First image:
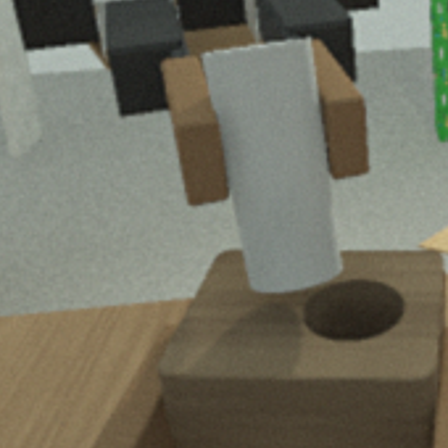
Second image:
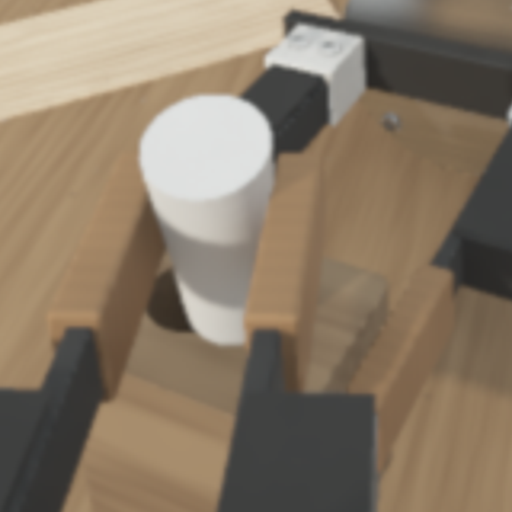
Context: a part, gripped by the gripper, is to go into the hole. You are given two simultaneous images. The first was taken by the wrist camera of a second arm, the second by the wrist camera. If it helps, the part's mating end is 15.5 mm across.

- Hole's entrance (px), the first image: (353, 308)
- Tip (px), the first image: (296, 276)
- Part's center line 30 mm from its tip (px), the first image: (264, 90)
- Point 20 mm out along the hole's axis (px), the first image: (345, 198)
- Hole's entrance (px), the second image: (196, 294)
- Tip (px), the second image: (236, 298)
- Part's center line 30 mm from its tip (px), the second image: (212, 177)
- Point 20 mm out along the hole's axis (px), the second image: (184, 190)
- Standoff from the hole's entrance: 5 mm
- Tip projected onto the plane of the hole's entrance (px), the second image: (238, 321)
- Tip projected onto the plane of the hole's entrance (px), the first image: (299, 299)
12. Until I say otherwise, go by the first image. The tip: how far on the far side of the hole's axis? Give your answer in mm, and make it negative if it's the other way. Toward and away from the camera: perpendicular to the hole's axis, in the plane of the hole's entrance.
4
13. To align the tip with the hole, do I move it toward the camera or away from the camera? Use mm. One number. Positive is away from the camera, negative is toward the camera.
-4
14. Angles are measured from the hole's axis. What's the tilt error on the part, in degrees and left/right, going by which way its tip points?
3.8° right
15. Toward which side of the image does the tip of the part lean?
Right
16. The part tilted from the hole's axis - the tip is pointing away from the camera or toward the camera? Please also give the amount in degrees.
Toward, 16.9 degrees
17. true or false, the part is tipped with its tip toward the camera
true
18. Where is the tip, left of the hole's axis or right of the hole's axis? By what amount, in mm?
Left, 8 mm
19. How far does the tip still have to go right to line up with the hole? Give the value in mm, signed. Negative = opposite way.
8
